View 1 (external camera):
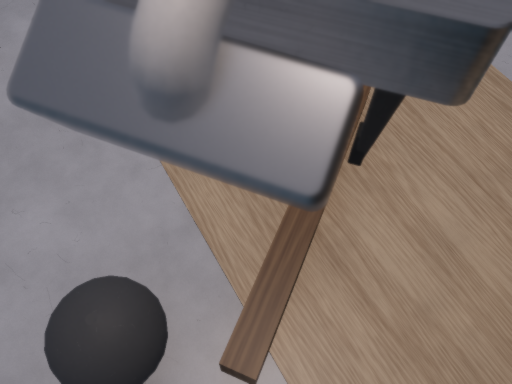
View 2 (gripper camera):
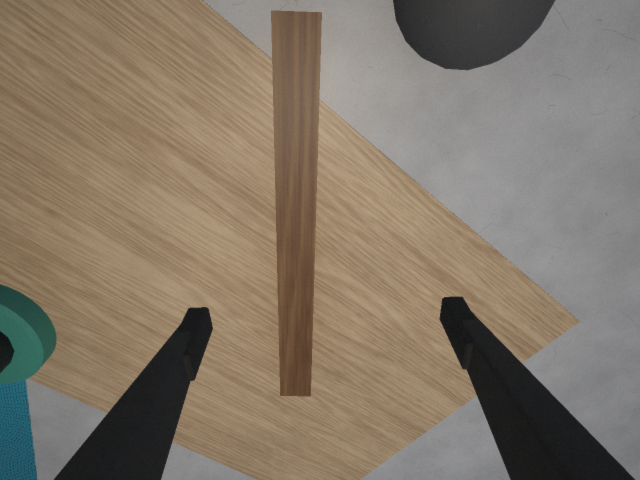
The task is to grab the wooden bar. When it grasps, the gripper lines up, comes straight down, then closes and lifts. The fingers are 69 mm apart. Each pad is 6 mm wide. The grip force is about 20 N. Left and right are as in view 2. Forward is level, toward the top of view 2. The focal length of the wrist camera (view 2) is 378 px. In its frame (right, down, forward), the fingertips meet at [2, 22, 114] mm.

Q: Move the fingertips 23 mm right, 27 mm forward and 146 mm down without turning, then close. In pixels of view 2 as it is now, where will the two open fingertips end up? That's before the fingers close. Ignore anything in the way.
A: [300, 130] and [412, 125]

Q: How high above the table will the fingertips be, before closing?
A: 6 mm

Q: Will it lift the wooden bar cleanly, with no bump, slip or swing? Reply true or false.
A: false
